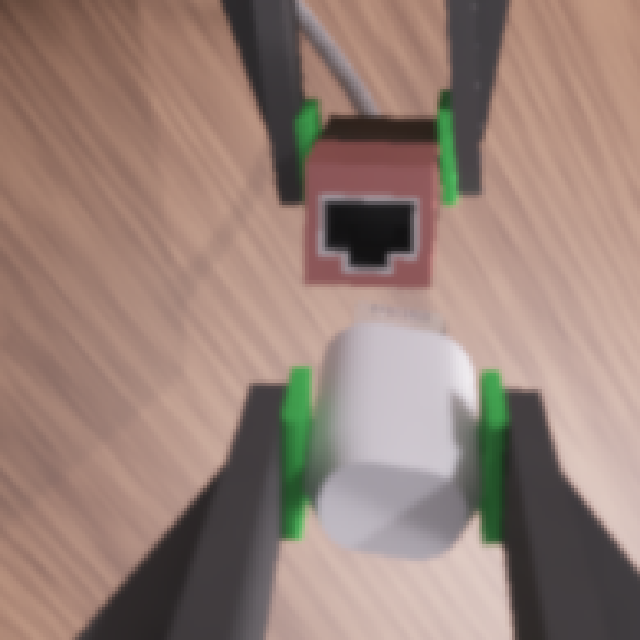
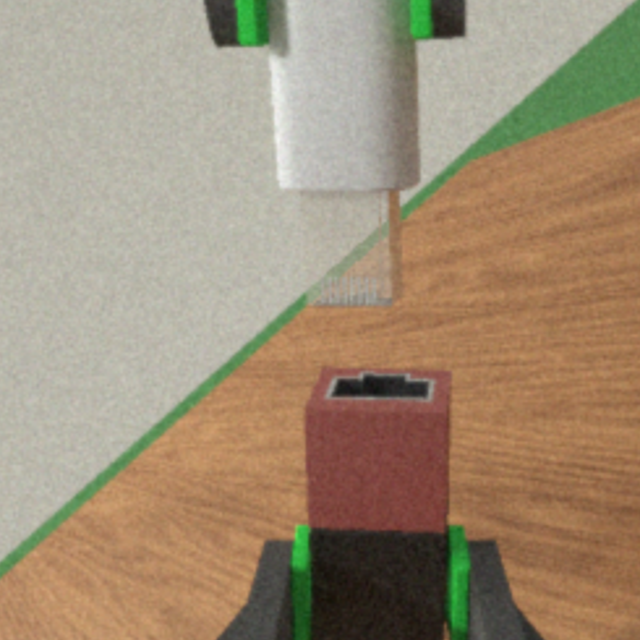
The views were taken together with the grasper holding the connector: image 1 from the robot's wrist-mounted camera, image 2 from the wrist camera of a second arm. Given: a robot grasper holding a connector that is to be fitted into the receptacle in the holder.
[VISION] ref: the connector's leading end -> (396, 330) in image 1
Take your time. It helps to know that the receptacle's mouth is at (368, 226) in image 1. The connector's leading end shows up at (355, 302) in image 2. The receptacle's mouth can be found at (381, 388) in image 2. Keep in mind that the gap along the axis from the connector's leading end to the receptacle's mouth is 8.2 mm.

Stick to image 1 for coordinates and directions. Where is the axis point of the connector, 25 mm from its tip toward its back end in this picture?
(395, 406)

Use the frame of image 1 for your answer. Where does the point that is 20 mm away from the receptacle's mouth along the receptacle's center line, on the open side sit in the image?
(357, 266)

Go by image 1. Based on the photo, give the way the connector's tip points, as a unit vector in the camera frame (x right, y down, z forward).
[0.00, -0.33, 0.94]

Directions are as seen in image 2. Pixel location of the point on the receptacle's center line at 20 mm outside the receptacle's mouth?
(380, 232)

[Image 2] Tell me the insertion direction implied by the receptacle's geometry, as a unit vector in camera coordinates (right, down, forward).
[0.00, 0.92, 0.40]

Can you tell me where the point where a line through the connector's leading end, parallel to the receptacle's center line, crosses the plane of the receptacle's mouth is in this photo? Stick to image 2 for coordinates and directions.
(356, 360)

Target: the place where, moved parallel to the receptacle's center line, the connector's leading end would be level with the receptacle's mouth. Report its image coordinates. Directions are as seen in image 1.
(399, 311)

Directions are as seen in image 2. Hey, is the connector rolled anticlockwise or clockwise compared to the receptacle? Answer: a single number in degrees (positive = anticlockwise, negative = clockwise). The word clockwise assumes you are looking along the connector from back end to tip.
-9

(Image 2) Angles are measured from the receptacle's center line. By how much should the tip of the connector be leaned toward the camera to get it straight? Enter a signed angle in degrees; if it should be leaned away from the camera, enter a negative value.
-3°

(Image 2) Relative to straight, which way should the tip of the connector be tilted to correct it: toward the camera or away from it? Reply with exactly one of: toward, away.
away

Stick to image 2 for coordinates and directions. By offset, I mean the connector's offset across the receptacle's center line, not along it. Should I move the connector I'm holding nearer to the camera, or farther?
I should move it nearer.

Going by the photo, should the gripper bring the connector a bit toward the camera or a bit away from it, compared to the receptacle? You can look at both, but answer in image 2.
A bit toward the camera, 12.2 mm.

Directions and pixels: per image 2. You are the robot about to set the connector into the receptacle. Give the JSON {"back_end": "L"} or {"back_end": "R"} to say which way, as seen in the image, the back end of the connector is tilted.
{"back_end": "L"}

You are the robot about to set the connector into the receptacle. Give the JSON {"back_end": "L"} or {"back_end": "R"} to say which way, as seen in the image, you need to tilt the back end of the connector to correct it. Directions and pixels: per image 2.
{"back_end": "R"}

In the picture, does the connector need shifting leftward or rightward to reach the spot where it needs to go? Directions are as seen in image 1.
It needs shifting leftward.

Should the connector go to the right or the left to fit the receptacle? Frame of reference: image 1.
It should go to the left.
